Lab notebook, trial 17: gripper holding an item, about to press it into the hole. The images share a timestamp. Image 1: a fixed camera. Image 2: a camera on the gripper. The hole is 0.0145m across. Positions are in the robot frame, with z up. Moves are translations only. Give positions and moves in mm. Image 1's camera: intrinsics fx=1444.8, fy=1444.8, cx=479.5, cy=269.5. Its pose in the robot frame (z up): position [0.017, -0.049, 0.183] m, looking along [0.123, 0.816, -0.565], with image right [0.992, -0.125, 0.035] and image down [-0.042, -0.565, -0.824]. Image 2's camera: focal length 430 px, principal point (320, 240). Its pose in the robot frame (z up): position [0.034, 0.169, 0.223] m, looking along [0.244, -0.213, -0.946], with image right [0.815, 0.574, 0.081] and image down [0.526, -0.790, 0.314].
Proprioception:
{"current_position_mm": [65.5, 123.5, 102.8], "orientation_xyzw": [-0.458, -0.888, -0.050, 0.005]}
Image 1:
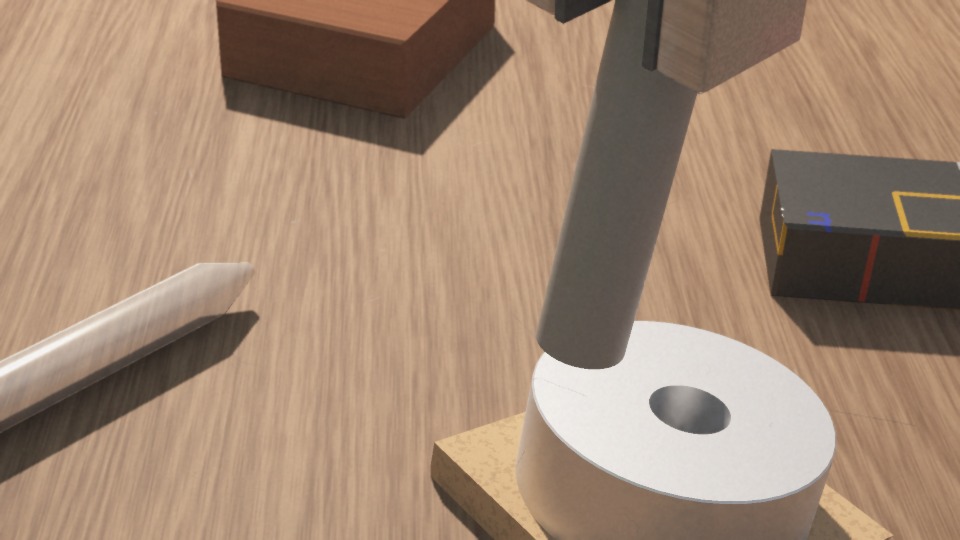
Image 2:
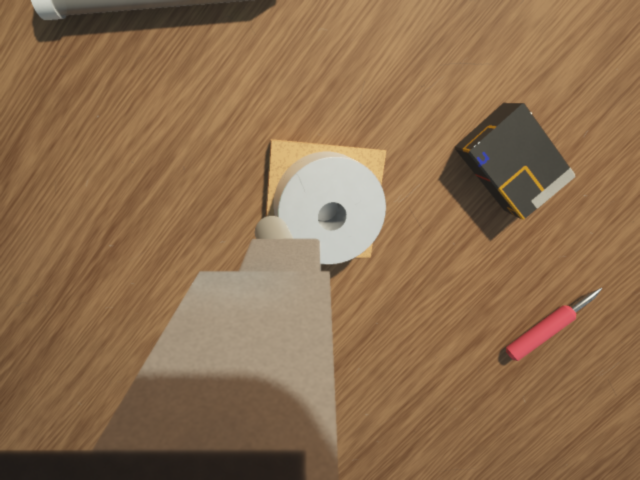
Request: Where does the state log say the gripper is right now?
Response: [65.5, 123.5, 102.8]

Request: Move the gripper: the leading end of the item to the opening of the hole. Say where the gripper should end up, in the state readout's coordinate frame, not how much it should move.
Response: [89.8, 138.8, 75.2]
